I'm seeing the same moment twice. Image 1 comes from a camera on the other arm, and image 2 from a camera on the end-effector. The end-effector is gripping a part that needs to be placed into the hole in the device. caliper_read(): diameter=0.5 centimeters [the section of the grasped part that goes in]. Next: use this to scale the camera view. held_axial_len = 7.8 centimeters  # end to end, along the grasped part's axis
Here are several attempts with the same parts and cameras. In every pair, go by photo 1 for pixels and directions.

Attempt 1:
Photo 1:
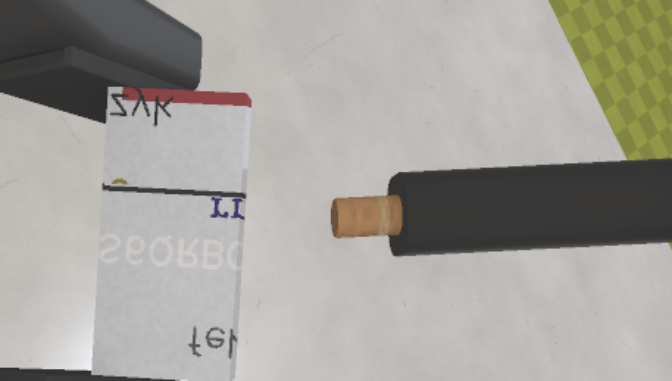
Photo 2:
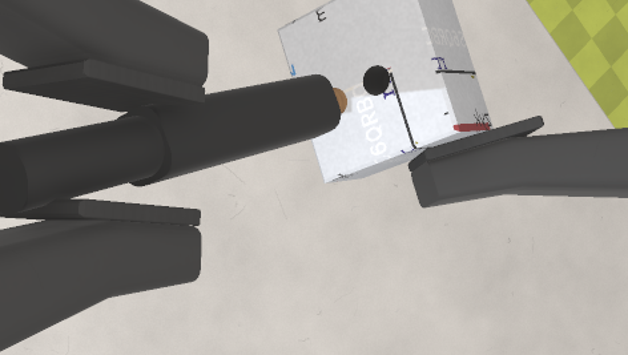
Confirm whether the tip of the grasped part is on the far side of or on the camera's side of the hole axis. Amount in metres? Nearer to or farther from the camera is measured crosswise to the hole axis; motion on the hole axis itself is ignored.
Far side, 0.0031 m
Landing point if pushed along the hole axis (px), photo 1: (237, 213)

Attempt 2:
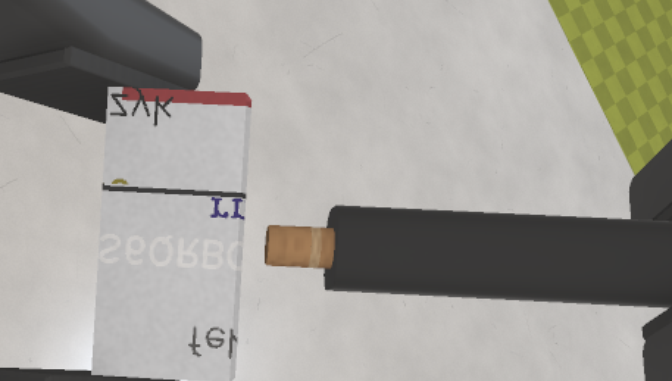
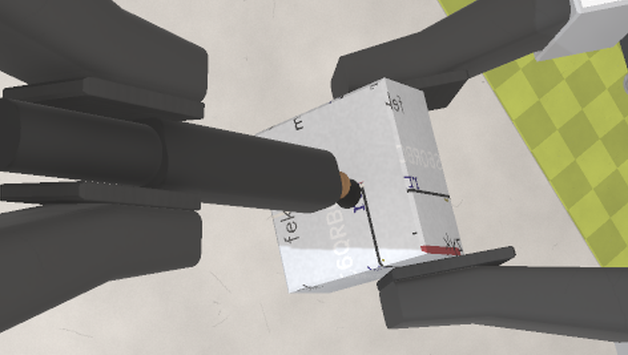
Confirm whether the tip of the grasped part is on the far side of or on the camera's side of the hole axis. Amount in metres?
Camera's side, 0.0006 m
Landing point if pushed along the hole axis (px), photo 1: (237, 243)

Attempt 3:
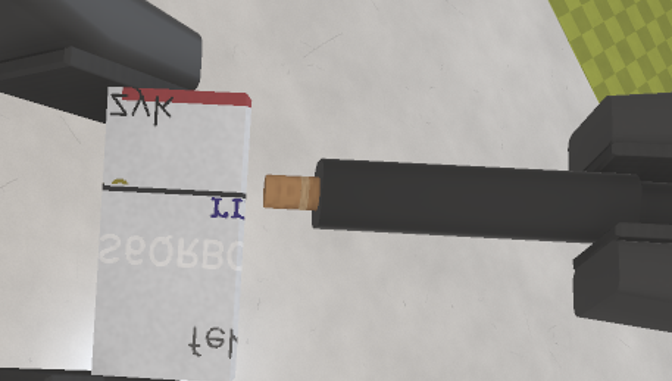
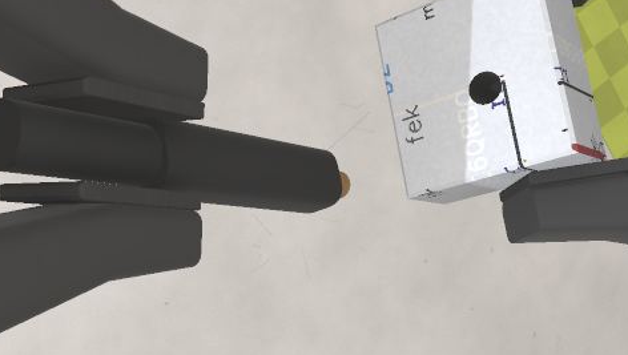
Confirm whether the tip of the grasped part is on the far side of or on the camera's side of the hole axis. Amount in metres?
Far side, 0.0281 m
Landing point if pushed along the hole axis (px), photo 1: (229, 189)

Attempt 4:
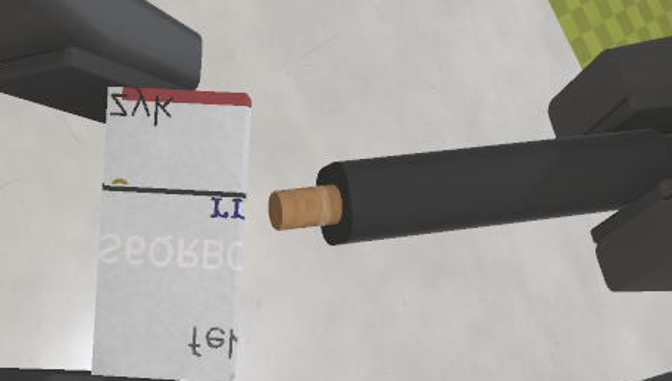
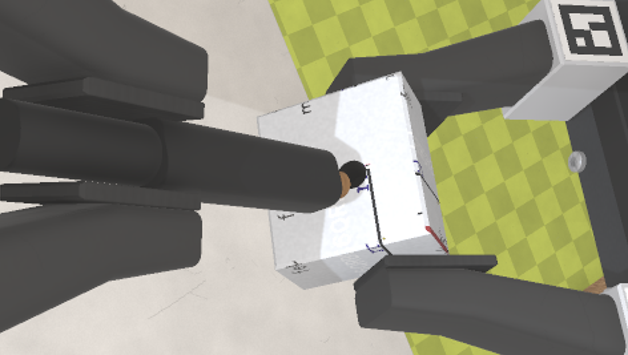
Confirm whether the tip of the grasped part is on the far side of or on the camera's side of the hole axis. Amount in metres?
Far side, 0.0020 m
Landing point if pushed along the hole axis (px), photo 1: (238, 209)
